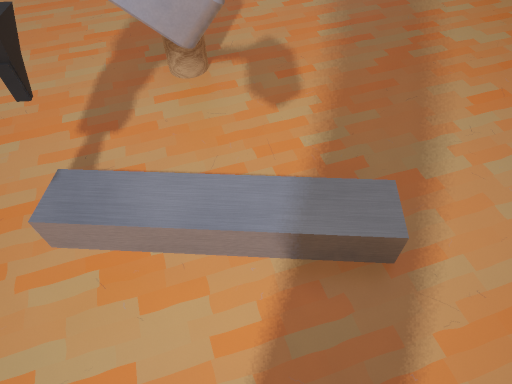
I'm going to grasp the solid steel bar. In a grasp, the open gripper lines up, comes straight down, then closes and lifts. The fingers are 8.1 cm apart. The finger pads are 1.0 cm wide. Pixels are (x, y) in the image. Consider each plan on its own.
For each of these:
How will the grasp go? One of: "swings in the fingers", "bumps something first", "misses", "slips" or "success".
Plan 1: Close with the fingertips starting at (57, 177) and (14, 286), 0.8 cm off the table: misses
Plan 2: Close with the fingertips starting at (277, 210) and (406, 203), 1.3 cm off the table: bumps something first
